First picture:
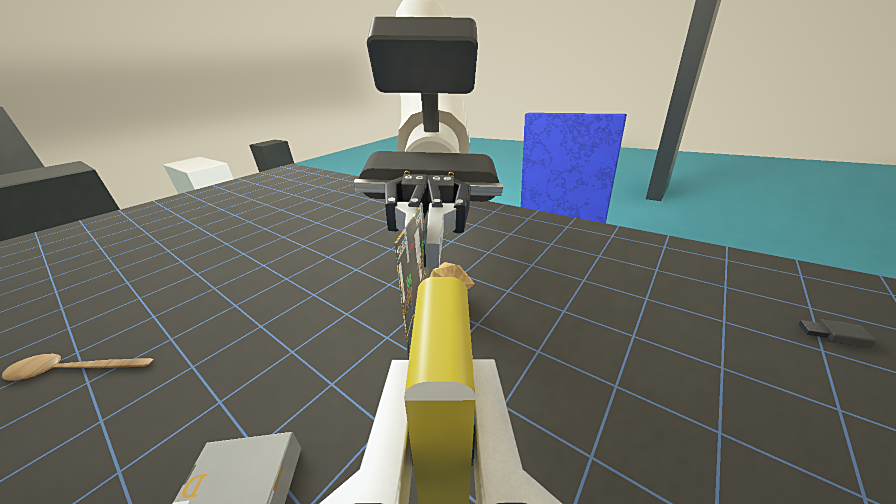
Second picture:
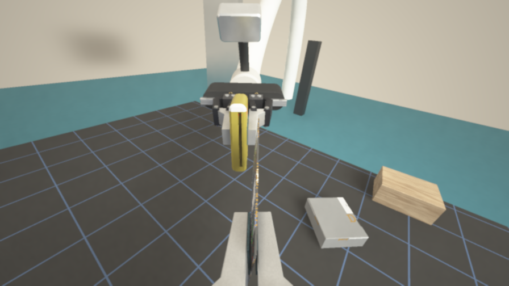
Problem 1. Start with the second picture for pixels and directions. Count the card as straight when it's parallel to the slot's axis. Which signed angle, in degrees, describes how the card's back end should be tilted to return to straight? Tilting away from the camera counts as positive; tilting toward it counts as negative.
-15°
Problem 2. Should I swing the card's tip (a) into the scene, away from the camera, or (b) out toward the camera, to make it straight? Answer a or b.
a
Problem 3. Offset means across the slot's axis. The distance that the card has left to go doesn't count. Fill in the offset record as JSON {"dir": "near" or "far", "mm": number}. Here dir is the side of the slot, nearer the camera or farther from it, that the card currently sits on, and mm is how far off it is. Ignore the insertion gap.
{"dir": "near", "mm": 6.5}
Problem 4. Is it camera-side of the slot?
Yes.
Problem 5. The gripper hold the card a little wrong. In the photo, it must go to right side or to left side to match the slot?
Left side
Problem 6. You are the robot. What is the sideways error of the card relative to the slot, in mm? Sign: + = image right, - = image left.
+13.3 mm
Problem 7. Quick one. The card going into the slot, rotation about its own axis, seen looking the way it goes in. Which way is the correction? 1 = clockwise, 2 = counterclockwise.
2
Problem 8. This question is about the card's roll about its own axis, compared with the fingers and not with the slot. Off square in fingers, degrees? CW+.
+5°
